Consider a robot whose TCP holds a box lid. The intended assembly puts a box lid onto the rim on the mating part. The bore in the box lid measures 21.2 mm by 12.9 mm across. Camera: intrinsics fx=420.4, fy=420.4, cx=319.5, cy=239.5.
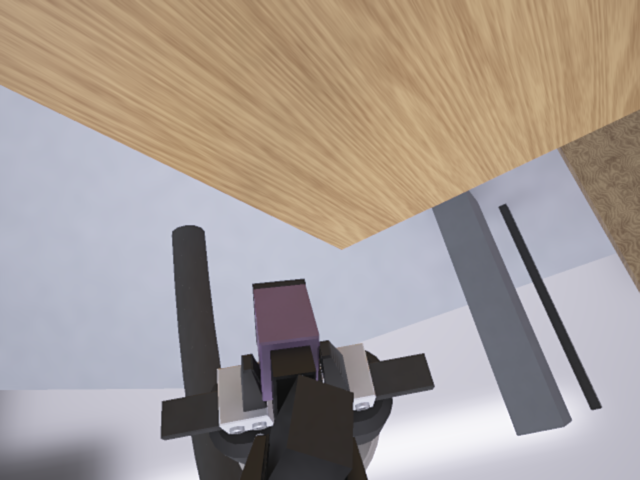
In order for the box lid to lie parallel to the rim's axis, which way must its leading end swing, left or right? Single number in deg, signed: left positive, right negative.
16.0

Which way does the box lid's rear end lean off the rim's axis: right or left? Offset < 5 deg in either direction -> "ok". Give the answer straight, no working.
Left

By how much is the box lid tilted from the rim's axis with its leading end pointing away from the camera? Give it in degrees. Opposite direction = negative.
4.2

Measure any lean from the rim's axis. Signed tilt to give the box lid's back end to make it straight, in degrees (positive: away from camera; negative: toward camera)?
+4.2°

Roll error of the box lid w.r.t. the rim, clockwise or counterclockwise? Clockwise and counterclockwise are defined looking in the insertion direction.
Clockwise

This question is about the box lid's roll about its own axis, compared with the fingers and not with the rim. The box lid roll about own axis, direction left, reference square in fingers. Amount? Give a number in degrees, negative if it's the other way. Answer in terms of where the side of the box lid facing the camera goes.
-18.8

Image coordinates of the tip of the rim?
(295, 397)

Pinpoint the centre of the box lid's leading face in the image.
(311, 409)

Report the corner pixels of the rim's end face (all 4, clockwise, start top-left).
(273, 377), (316, 371), (314, 416), (275, 422)

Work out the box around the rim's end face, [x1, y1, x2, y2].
[273, 371, 316, 422]

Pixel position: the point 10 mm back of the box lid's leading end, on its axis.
(307, 442)

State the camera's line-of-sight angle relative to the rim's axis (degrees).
53.4

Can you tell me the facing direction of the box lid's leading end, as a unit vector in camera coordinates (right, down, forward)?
[0.09, -0.50, 0.86]

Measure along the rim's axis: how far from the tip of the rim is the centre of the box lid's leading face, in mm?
4.7 mm

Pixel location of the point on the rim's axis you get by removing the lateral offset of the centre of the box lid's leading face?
(297, 411)

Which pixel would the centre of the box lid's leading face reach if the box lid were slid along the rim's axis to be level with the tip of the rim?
(308, 395)

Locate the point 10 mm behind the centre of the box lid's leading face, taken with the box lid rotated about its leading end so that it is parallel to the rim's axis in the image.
(318, 442)
